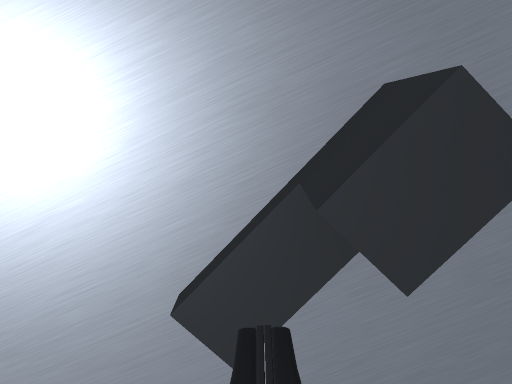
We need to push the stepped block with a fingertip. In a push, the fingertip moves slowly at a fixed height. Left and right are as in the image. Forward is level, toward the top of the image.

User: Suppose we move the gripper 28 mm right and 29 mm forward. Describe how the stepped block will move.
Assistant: It slides along with almost no turn.
